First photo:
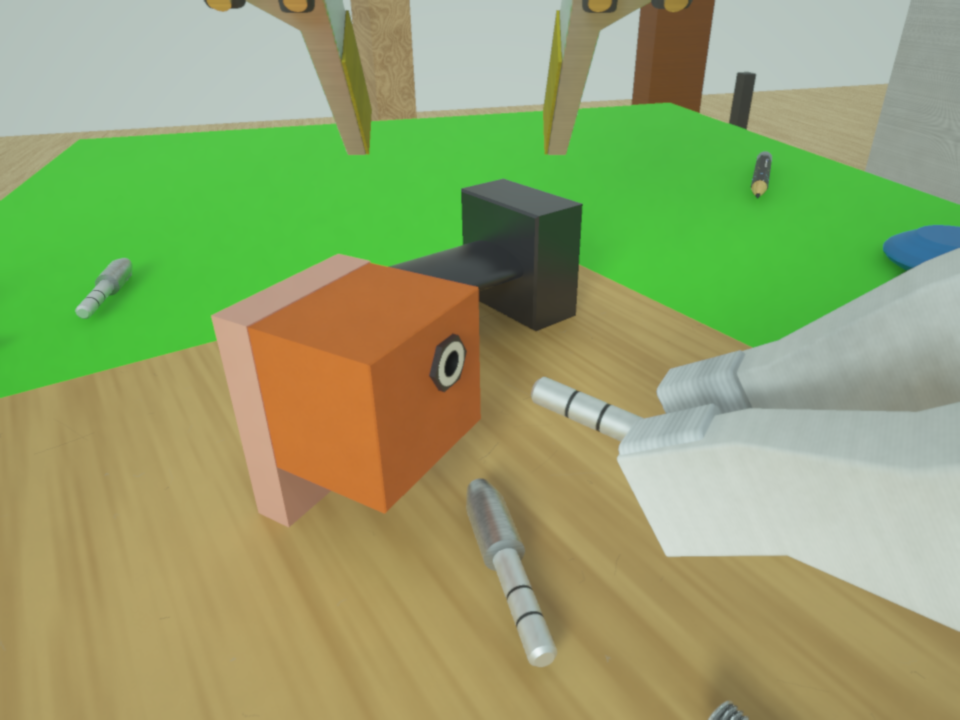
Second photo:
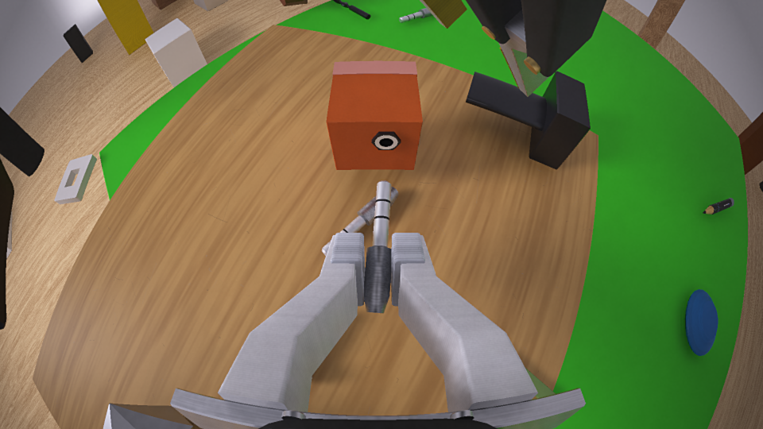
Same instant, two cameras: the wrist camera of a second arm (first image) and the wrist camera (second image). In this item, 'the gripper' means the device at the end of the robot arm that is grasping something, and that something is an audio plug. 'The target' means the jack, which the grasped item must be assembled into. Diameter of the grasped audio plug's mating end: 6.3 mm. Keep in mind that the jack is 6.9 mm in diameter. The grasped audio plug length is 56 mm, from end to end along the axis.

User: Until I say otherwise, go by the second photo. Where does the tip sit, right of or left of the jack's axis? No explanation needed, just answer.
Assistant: left
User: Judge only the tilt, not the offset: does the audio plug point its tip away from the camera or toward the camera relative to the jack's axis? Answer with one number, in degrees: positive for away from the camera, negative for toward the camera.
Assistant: -5
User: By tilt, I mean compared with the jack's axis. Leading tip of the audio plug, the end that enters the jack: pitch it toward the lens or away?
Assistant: Away
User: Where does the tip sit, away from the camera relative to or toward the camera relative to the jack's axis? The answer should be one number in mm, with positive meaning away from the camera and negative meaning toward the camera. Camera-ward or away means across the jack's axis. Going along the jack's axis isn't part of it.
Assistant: -0.9
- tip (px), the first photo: (536, 388)
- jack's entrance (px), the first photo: (451, 363)
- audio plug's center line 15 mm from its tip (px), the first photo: (596, 414)
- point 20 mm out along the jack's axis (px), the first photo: (525, 385)
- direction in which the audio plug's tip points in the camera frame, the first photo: [-0.82, -0.35, 0.45]
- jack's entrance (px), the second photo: (386, 142)
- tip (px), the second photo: (384, 182)
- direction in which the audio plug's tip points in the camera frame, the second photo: [0.07, -0.94, 0.33]
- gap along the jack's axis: 23.4 mm
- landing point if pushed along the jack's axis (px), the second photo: (383, 141)
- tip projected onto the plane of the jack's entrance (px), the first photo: (448, 362)
